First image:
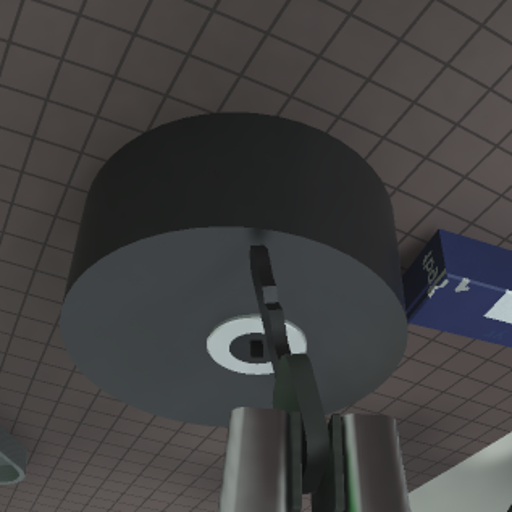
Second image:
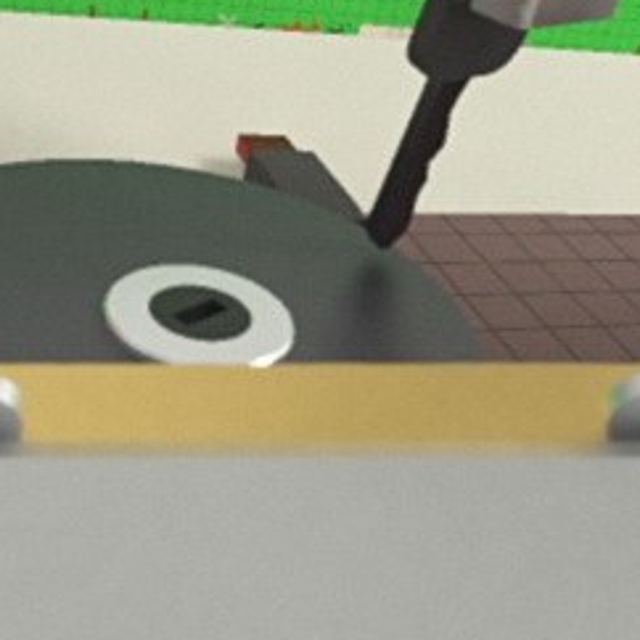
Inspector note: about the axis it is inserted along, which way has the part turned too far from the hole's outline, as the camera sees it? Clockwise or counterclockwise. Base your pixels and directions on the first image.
clockwise
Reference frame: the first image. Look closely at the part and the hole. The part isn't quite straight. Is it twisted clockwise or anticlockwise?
clockwise
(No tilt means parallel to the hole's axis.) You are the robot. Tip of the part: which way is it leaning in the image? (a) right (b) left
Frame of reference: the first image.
b
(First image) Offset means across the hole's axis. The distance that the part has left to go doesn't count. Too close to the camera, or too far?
Too close.
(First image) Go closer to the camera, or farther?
Farther.
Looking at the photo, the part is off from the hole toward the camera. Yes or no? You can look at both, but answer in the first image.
Yes
